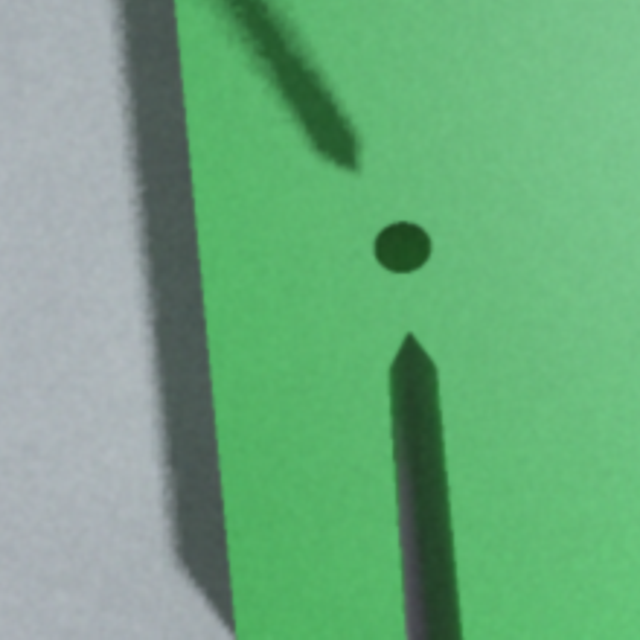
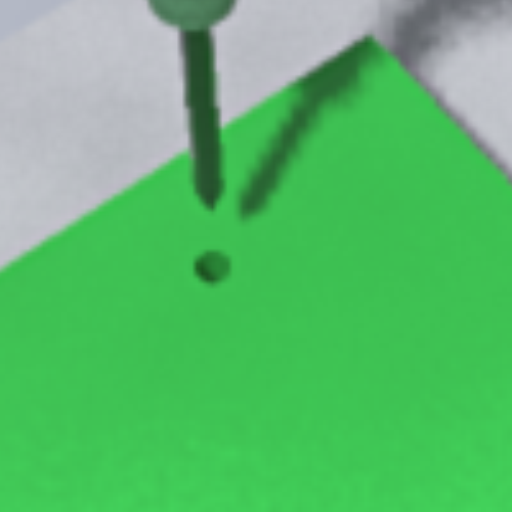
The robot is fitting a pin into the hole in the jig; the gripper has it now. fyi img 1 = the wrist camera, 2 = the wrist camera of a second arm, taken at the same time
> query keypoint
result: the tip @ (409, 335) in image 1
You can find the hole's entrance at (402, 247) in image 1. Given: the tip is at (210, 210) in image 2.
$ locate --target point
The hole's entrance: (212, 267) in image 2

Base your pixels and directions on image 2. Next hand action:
It's lined up and straight, so guide it straight in.
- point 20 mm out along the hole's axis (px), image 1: (419, 436)
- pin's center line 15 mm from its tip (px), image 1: (422, 490)
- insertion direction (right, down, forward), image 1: [-0.03, -0.36, 0.93]
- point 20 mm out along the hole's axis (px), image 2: (204, 156)
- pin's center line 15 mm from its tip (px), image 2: (203, 120)
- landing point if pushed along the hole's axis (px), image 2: (215, 264)
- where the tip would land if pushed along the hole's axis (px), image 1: (401, 243)
